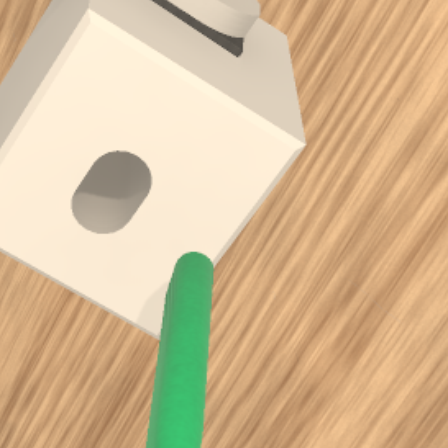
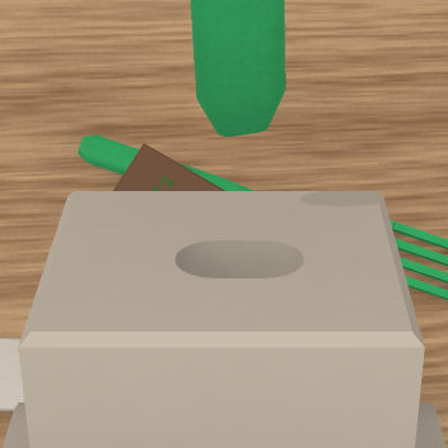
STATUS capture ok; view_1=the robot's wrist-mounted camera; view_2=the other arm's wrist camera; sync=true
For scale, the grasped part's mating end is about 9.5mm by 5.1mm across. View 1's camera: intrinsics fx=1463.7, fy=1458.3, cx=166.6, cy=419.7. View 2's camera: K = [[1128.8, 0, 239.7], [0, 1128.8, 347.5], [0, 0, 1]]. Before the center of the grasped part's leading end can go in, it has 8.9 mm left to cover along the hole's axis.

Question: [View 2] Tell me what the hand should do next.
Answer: Tilt the grasped part's tail end 2° to the right and 5° further from the camera, pivoting on its leading end. Roll it 17° clockwise, as seen from its tail end. Move the grasped part 12.9 mm nearer to the camera. Then guide it straight in.
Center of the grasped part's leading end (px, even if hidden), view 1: (190, 272)
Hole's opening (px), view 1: (111, 193)
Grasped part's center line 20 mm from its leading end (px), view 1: (183, 339)
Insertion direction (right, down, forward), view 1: [0.01, -0.56, 0.83]
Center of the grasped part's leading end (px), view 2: (242, 128)
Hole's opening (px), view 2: (239, 258)
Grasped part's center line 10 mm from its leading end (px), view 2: (239, 36)
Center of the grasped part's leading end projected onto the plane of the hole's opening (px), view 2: (242, 206)
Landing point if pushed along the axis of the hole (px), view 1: (190, 241)
